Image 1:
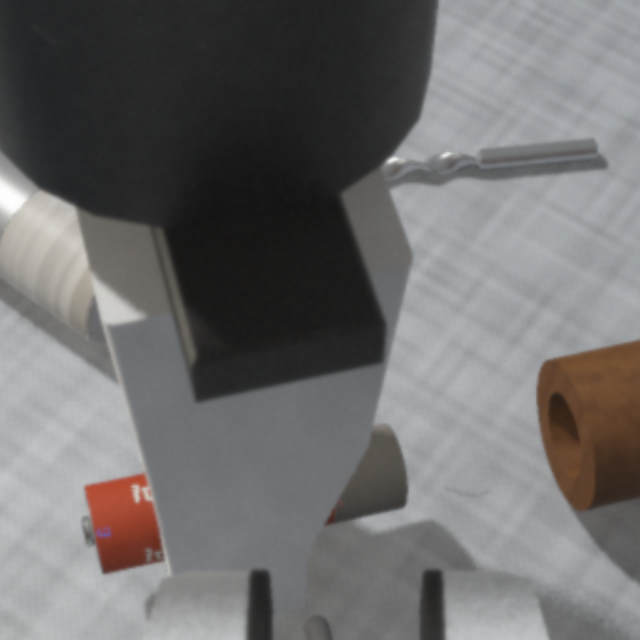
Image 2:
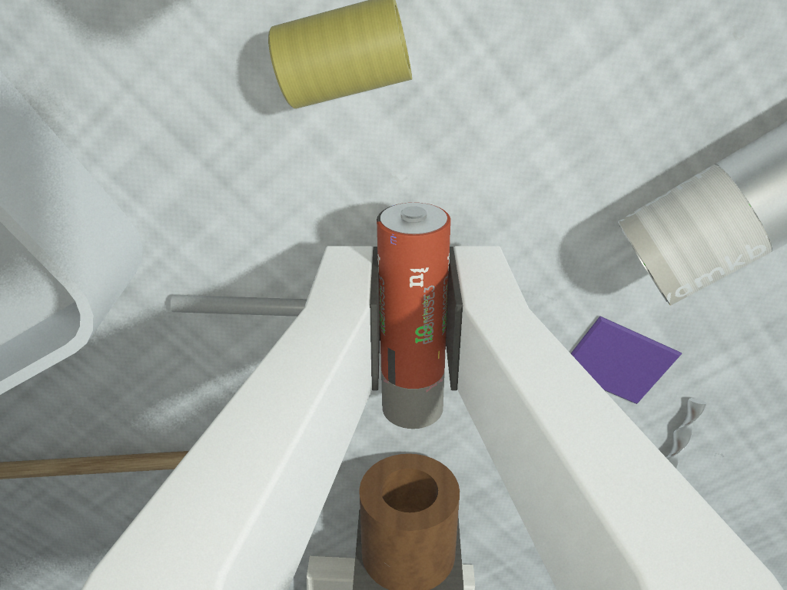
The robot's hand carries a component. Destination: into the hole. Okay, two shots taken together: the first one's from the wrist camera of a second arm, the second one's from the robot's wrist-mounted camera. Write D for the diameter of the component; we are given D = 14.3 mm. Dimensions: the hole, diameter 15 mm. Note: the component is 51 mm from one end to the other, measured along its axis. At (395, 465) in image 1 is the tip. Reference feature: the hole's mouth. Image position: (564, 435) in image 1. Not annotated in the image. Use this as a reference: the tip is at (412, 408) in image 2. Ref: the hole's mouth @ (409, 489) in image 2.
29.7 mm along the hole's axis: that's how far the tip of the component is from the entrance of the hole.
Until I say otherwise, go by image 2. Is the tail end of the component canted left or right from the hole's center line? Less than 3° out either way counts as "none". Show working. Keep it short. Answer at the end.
Tip at (412, 408)
50 mm back along its center line: (413, 217)
If it were straight, that would be at (416, 212)
The difference has a component of 2.7 px left
At about 5.16 px/mm, that's 2.7 / 5.16 = 0.5 mm
Its tail end leans asin(0.5 / 50) = 1° that way, so its tip points right
Answer: none

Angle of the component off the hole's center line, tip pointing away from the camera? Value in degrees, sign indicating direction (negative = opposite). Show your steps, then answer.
Tip at (412, 408)
50 mm back along its center line: (413, 217)
If it were straight, that would be at (416, 212)
The difference has a component of 4.8 px closer to the camera
At about 2.17 px/mm, that's 4.8 / 2.17 = 2.2 mm
Its tail end leans asin(2.2 / 50) = 3° that way, so its tip points farther from the camera
Answer: 3

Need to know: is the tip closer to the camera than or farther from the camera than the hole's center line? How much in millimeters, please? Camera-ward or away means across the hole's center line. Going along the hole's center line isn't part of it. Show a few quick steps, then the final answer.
Image 2: tip at (412, 408), hole at (409, 489)
Image 1: tip at (395, 465), hole at (564, 435)
Let g be the gap along the axis, d the offset away from image 2's camera, and s the offset to the right in image 2
s ≈ 0.4 mm
In image 2 it looks 18.5 mm out along the axis: 0.67 g + 0.74 d = 18.5
In image 1 it looks 27.7 mm out along the axis: 0.95 g + 0.28 d + 0.13 s = 27.7
Solving: g = 29.6 mm, d = -1.8 mm
Answer: 1.8 mm closer
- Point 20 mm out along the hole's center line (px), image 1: (451, 461)
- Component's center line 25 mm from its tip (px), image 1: (247, 497)
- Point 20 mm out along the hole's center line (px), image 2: (410, 432)
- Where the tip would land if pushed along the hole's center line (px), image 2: (410, 496)
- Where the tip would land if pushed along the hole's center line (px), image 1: (565, 427)

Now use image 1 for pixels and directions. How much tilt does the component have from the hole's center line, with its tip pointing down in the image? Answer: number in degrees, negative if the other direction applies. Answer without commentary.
1

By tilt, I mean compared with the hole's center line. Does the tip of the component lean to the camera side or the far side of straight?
It leans to the far side, by 3°.

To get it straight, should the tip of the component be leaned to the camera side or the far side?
Lean it 3° to the camera side.
